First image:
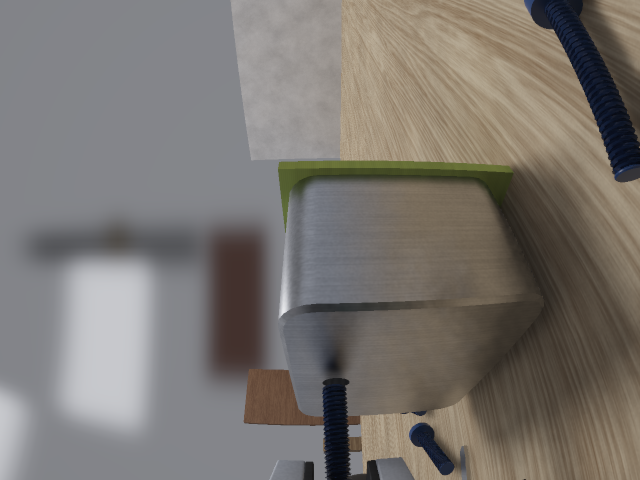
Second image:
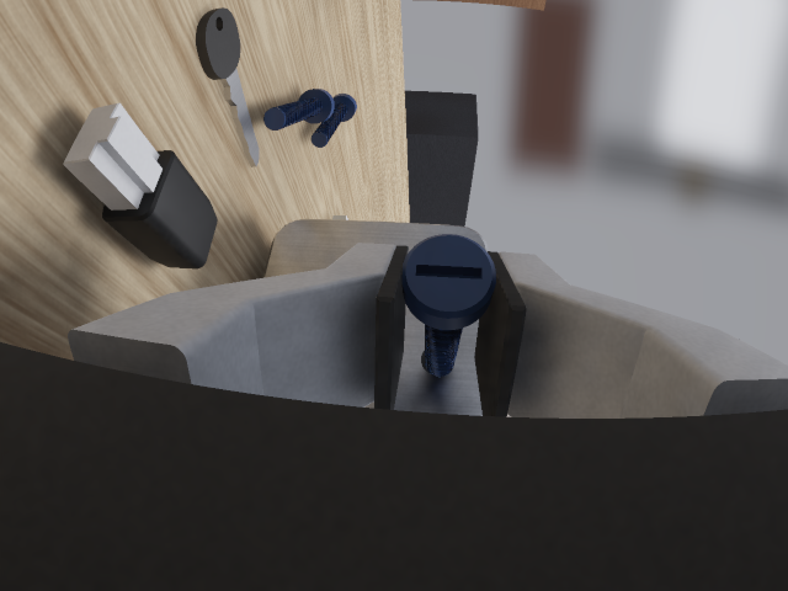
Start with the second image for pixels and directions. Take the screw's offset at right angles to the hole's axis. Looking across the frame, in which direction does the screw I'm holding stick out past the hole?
To the right.
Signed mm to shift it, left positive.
0.9 mm
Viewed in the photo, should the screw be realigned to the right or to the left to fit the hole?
Left
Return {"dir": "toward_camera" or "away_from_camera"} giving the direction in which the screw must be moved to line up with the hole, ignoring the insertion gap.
{"dir": "away_from_camera"}
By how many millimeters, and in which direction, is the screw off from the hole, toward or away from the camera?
1.8 mm toward the camera
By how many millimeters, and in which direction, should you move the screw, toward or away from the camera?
1.8 mm away from the camera
